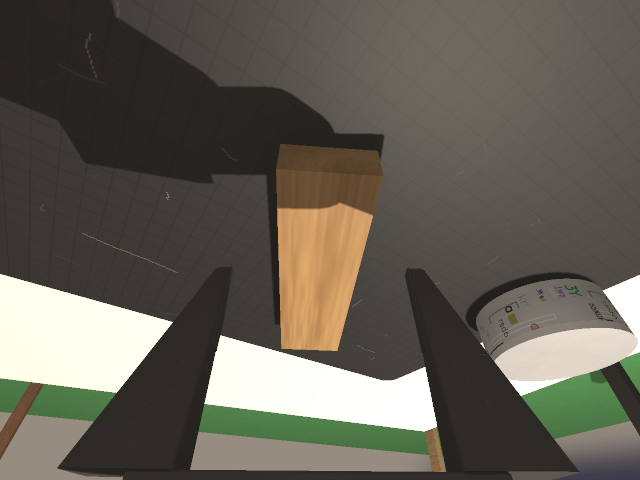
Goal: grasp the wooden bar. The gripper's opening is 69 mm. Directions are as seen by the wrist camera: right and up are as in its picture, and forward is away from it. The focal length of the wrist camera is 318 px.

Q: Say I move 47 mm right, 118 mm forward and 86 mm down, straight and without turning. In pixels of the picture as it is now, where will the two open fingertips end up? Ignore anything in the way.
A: (335, 367) and (425, 368)

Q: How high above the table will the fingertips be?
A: 28 mm

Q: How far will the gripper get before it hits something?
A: All the way

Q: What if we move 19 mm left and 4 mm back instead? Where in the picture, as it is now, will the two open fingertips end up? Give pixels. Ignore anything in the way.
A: (181, 271) and (359, 272)

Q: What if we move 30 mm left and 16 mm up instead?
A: (159, 230) and (331, 231)

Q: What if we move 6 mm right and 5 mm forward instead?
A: (251, 268) and (416, 270)

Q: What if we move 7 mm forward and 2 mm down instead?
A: (238, 274) and (401, 275)

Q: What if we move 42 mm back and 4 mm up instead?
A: (192, 270) and (447, 273)

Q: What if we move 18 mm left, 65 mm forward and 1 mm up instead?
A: (232, 258) and (346, 259)
